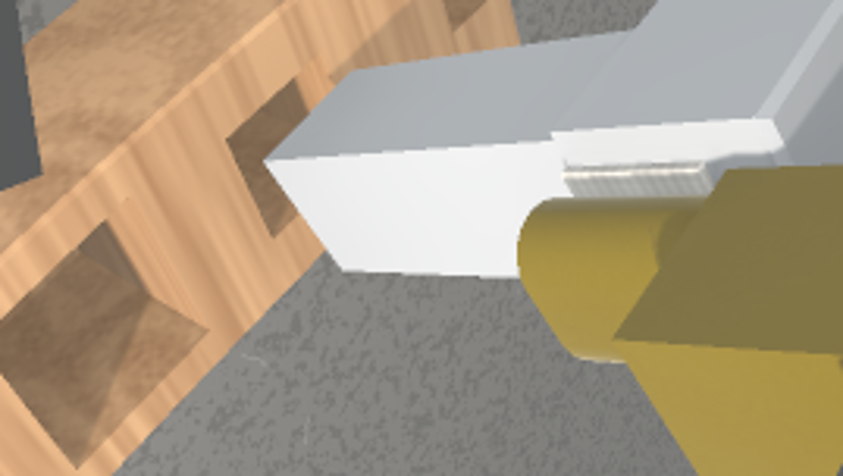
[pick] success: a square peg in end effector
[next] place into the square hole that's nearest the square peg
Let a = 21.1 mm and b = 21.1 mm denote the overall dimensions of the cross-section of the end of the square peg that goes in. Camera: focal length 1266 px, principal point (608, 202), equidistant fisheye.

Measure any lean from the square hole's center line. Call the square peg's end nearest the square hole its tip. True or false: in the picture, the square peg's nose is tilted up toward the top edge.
False

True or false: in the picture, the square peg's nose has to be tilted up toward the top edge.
True

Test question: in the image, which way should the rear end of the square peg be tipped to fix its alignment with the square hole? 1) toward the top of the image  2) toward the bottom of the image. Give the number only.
2

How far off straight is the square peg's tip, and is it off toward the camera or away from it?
15.9°, away from the camera

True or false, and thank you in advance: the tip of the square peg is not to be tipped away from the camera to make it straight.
True
